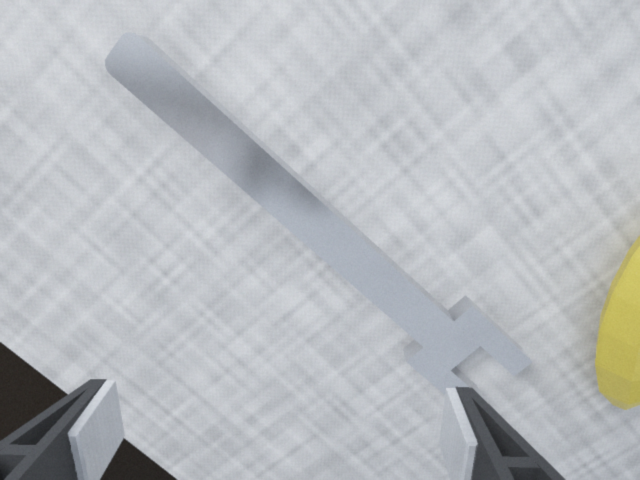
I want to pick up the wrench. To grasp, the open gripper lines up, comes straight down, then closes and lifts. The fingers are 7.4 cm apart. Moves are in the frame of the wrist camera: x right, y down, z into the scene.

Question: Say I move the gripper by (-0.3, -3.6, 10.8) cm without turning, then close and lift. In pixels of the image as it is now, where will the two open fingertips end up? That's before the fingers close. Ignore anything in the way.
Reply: (215, 246) and (373, 248)

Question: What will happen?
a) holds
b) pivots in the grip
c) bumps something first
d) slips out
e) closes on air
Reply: c

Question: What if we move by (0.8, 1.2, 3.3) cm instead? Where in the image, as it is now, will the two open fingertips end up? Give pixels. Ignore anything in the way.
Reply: (196, 408) and (440, 414)

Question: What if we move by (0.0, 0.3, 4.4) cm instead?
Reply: (179, 367) and (406, 372)
